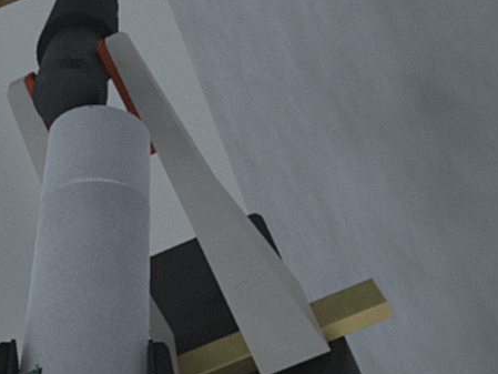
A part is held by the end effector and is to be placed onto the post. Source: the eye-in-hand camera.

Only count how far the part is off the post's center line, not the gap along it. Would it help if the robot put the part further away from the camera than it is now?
No
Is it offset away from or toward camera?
Away
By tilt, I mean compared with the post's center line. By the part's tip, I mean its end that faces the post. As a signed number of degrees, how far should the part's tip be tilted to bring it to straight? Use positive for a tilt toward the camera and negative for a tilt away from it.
-31°
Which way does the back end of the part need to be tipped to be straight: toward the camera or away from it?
The back end needs to be tipped toward the camera.
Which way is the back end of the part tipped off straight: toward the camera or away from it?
The back end is tipped away from the camera.
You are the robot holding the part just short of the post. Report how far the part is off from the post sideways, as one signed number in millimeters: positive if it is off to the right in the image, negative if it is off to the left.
+8.0 mm
